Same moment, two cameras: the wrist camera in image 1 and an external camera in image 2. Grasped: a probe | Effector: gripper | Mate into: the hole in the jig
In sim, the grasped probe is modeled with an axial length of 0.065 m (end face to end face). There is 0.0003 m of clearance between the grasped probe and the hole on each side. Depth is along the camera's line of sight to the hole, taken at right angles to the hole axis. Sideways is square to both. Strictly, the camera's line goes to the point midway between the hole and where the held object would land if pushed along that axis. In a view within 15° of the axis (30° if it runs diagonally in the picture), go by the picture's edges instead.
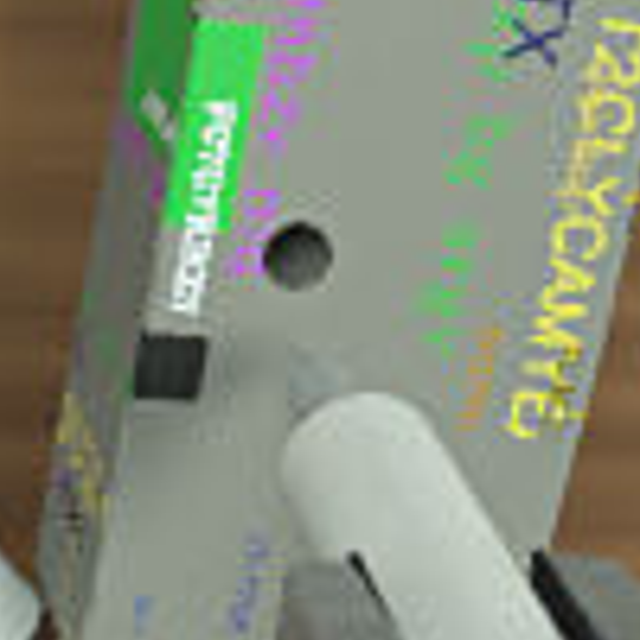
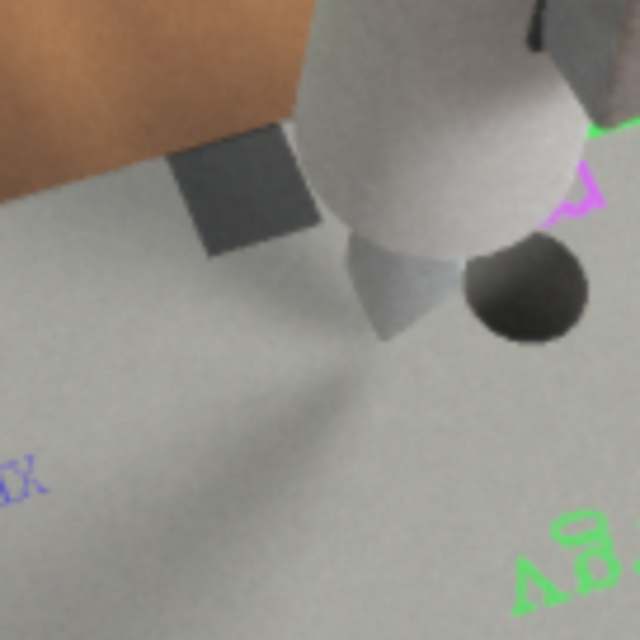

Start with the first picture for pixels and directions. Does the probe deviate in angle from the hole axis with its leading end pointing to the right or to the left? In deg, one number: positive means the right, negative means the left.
1
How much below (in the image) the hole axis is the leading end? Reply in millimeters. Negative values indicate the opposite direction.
8
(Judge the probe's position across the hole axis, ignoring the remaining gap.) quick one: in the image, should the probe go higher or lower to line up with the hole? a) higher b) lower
a
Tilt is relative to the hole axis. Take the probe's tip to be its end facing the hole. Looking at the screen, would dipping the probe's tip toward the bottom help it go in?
Yes
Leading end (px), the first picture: [292, 351]
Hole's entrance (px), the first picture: [297, 256]
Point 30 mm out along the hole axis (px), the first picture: [402, 395]
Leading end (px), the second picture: [385, 334]
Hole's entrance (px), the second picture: [525, 286]
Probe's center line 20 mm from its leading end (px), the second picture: [432, 147]
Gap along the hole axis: 1 mm
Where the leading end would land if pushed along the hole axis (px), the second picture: [380, 347]
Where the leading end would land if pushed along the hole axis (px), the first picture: [288, 344]
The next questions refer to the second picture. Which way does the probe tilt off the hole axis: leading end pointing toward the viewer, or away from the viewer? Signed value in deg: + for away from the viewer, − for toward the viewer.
1
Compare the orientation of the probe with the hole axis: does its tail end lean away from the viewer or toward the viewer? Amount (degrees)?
1° toward
